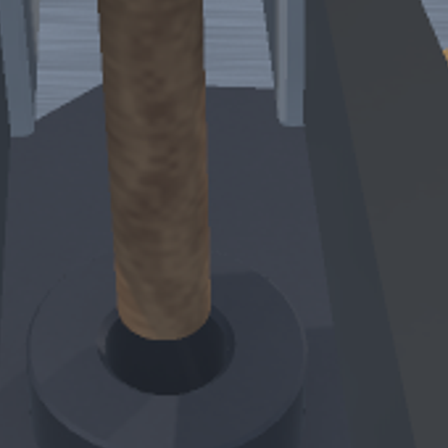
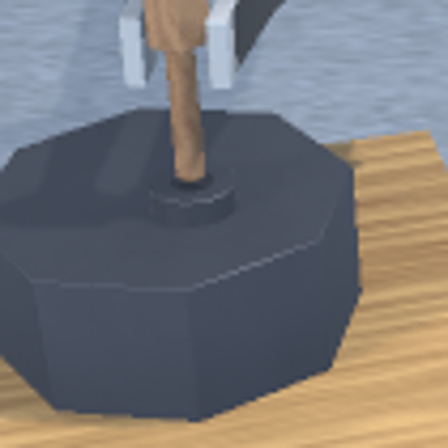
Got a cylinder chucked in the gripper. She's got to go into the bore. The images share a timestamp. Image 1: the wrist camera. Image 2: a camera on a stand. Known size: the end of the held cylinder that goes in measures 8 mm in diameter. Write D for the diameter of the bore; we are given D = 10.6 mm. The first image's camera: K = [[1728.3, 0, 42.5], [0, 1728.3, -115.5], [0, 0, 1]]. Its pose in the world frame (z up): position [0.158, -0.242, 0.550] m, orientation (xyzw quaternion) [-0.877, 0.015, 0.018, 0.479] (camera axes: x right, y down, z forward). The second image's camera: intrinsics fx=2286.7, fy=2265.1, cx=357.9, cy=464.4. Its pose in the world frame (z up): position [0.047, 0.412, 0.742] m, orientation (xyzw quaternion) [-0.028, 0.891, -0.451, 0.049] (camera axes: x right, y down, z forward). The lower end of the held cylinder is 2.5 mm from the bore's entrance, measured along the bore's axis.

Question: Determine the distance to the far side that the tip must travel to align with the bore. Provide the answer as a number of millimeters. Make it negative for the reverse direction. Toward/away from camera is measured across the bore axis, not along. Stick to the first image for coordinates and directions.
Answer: -1
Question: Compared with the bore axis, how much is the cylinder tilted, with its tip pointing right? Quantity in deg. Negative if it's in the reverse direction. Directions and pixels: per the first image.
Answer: +1
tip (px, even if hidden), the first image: [164, 311]
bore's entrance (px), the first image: [165, 341]
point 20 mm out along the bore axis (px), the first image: [163, 167]
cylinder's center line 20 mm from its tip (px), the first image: [156, 134]
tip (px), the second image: [191, 175]
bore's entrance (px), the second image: [192, 181]
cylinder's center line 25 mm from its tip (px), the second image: [183, 94]
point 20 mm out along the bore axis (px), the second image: [185, 117]
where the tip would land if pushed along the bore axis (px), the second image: [192, 183]
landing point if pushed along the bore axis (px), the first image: [164, 331]
